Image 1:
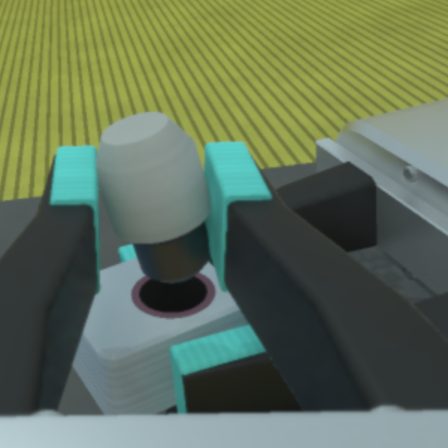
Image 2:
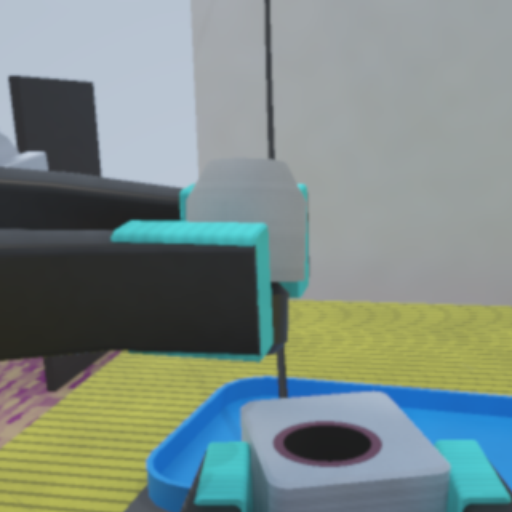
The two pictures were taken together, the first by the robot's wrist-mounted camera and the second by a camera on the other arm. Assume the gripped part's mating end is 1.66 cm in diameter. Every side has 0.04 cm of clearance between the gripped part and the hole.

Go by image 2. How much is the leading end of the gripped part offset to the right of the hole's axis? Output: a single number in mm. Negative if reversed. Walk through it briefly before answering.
Tip at (244,352), hole at (327,442)
Gap along the axis ≈ 17.9 mm
Pushed straight in, it lands at (246,437)
Its miss has a component of 80.3 px to the left
Scale that way ≈ 5.06 px/mm
Offset = 80.3 / 5.06 = 15.9 mm
Answer: -15.9
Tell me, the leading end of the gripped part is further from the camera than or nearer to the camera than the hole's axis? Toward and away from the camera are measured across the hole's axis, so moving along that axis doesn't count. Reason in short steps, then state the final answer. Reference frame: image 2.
Image 2: tip at (244,352), hole at (327,442)
Image 1: tip at (179,266), hole at (172,292)
Let g be the gap along the axis, d the offset away from image 2's camera, and s the offset to the right in image 2
s ≈ -15.9 mm
In image 2 it looks 16.8 mm out along the axis: 0.91 g + 0.42 d + 0.02 s = 16.8
In image 1 it looks 1.9 mm across the axis (right is positive): -0.96 d - 0.27 s = 1.9
Solving: g = 17.7 mm, d = 2.5 mm
Answer: further
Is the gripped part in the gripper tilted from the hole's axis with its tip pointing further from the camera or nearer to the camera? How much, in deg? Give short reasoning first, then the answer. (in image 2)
If it were straight, the gripped part would be seen about 72° from end-on
It's seen about 82° from end-on
Its back end leans 82 - 72 = 10° further from the camera, so its tip points nearer to the camera
Answer: nearer, 10 deg
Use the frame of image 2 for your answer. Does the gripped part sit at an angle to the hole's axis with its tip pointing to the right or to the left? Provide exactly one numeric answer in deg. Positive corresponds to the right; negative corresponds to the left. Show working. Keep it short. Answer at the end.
Tip at (244,352)
30 mm back along its center line: (246,191)
If it were straight, that would be at (239,191)
The difference has a component of 5.2 px to the right
At about 5.53 px/mm, that's 5.2 / 5.53 = 0.9 mm
Its back end leans asin(0.9 / 30) = 2° that way, so its tip points to the left
Answer: -2
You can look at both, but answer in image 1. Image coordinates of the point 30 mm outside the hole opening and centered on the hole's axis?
(162,186)
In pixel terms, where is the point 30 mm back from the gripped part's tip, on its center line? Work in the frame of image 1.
(141,149)
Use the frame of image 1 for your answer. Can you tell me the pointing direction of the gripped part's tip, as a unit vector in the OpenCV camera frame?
[0.31, 0.89, 0.33]
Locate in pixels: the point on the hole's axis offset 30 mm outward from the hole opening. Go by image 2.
(329,292)
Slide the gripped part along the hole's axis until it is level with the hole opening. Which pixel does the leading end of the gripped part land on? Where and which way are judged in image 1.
(185,332)
